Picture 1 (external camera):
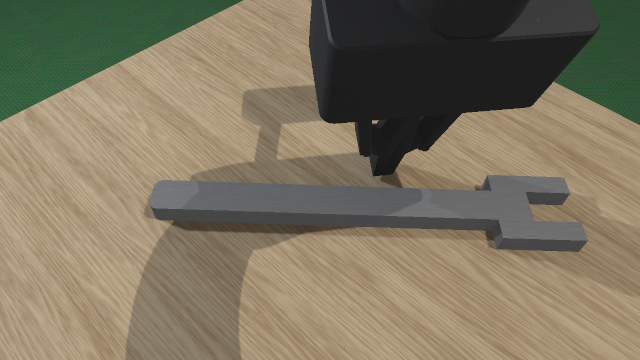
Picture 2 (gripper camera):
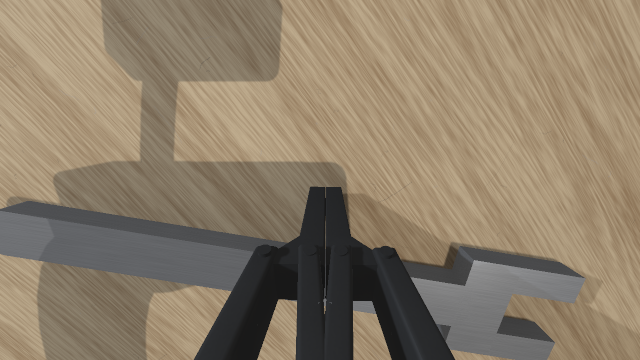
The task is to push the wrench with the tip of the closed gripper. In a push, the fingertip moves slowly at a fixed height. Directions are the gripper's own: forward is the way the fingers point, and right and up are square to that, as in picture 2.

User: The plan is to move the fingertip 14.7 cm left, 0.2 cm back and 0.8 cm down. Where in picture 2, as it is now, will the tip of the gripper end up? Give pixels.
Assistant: (43, 215)

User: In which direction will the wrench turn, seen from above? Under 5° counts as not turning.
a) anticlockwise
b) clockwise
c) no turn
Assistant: c
